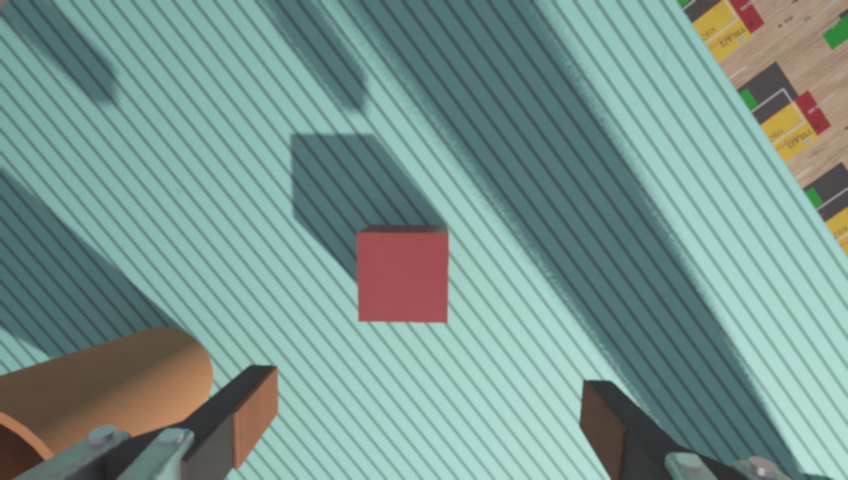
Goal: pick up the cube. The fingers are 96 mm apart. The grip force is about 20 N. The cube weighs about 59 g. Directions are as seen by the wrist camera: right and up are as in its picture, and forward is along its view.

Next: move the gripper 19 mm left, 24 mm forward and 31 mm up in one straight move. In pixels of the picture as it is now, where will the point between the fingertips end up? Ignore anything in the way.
(376, 288)

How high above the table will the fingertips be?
67 mm

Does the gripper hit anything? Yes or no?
No

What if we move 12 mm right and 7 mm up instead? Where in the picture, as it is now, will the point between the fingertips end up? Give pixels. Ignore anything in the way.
(467, 373)

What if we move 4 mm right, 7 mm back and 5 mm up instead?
(440, 387)
